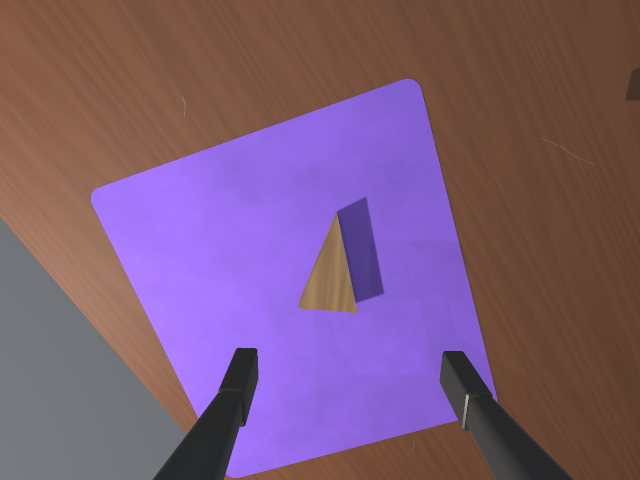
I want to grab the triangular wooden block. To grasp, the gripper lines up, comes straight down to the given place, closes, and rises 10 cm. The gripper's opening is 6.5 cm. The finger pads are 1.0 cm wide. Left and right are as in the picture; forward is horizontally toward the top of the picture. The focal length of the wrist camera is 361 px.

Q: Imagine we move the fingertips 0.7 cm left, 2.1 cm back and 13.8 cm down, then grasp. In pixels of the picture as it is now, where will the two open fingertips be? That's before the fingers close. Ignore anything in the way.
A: (282, 279) and (370, 280)

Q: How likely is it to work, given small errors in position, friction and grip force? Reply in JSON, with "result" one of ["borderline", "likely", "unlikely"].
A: {"result": "likely"}

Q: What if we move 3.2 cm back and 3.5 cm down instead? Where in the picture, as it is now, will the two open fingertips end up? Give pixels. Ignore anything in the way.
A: (274, 380) and (411, 382)

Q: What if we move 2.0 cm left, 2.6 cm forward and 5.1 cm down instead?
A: (233, 253) and (369, 254)
